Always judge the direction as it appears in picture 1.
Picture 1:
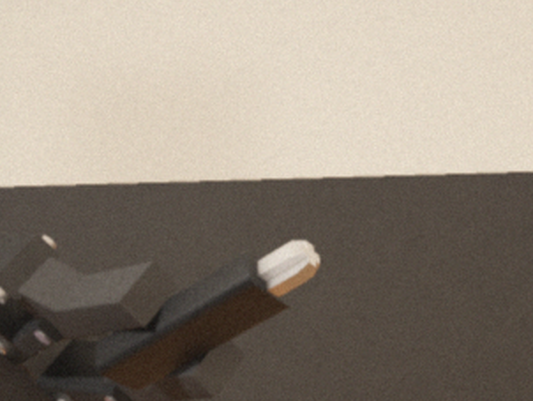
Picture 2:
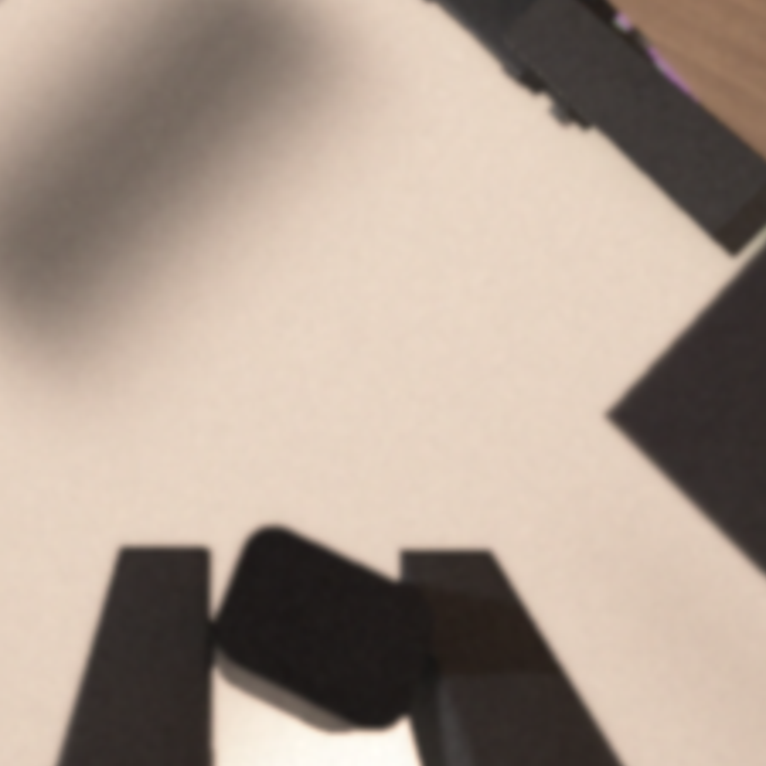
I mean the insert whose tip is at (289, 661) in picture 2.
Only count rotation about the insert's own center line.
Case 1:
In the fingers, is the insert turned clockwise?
no
